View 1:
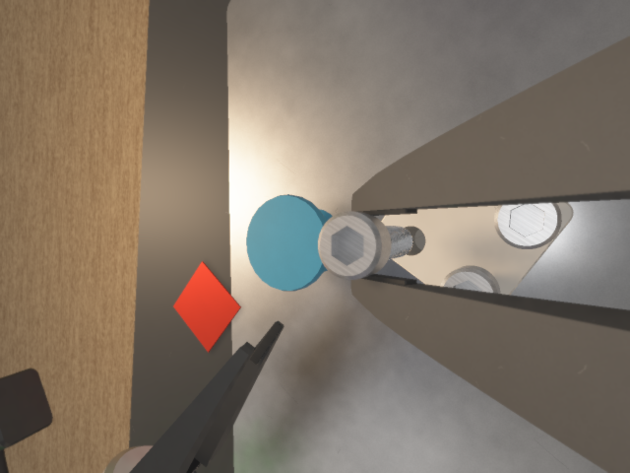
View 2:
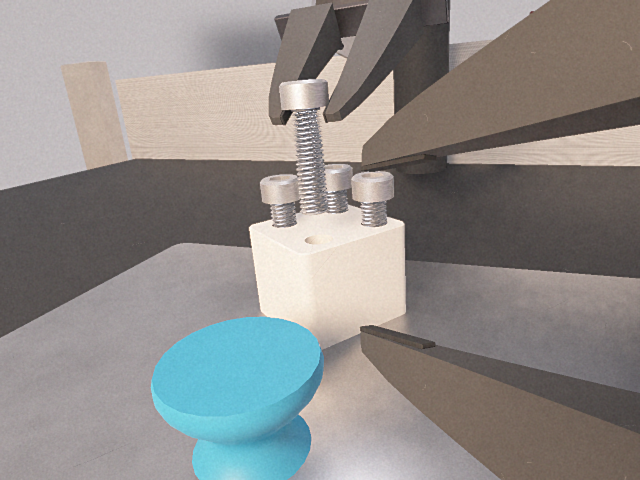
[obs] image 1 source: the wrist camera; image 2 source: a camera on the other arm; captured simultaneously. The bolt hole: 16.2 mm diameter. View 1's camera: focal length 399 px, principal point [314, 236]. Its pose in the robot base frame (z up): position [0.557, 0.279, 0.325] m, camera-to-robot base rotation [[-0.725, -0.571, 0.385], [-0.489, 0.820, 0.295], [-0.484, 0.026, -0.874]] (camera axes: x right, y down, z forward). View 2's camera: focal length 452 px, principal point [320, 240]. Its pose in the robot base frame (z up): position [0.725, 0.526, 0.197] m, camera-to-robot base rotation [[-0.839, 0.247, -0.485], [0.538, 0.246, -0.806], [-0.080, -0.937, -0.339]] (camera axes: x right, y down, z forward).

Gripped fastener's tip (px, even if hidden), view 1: [398, 241]
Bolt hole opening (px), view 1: [410, 240]
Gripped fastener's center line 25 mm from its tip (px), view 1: [383, 242]
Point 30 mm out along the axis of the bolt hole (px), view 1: [393, 243]
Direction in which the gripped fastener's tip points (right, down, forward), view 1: [0.45, -0.01, 0.89]
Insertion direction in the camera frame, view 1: [0.48, -0.03, 0.87]
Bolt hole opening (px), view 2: [318, 239]
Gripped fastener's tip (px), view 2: [314, 211]
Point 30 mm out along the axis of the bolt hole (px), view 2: [314, 187]
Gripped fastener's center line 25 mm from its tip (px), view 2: [310, 166]
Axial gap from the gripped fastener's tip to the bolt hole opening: 16.8 mm
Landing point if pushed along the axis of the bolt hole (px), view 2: [317, 240]
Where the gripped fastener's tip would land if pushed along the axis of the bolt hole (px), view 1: [407, 240]
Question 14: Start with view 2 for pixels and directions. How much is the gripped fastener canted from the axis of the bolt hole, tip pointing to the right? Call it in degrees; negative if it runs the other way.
0
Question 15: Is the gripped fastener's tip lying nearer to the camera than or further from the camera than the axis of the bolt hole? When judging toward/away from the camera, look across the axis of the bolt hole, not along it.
Nearer
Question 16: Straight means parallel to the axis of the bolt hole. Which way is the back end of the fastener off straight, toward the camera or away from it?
Away from the camera, by 2°.
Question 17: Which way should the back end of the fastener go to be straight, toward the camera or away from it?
Toward the camera, by 2°.
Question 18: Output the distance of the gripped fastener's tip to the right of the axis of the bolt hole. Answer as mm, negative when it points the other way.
-0.9
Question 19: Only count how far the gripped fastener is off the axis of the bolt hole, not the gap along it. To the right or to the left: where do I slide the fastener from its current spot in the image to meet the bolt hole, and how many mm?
To the right, 0.9 mm
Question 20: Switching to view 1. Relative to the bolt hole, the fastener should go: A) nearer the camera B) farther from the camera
A
